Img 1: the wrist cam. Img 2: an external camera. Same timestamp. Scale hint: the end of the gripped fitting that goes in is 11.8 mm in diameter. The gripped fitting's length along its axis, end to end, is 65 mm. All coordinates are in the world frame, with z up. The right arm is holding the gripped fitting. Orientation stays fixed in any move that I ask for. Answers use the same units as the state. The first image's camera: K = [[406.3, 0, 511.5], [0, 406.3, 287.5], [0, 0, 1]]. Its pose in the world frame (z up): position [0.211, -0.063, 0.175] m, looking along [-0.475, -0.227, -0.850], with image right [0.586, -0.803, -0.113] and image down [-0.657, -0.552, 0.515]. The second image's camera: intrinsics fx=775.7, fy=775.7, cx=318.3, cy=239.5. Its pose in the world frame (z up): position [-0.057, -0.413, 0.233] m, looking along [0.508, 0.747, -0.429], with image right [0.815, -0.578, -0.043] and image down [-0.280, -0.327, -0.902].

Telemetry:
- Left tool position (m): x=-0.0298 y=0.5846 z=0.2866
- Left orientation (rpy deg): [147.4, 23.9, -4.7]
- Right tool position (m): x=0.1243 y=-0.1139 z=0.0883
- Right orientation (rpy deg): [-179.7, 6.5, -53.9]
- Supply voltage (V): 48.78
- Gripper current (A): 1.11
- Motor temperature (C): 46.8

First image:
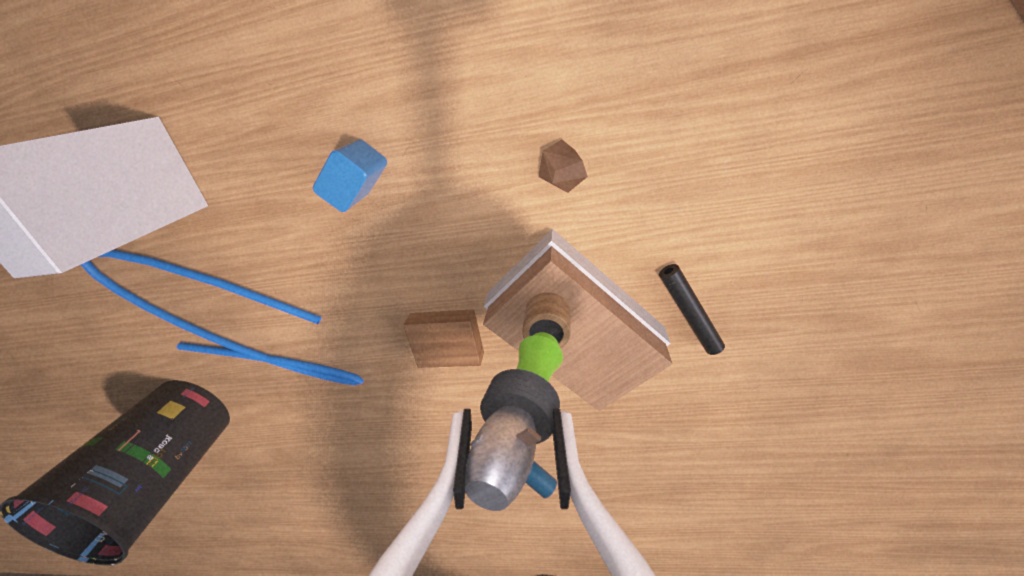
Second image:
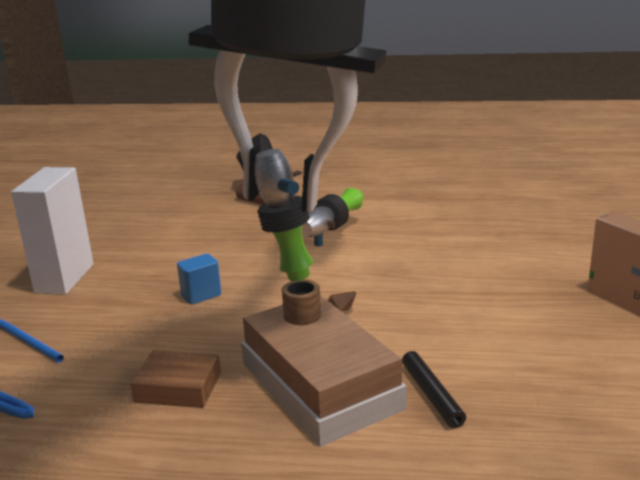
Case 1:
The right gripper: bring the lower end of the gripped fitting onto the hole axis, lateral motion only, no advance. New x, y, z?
x=0.1246 y=-0.1143 z=0.0883
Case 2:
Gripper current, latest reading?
1.11 A
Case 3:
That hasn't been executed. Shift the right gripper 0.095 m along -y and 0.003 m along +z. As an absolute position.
x=0.1243 y=-0.2089 z=0.0913
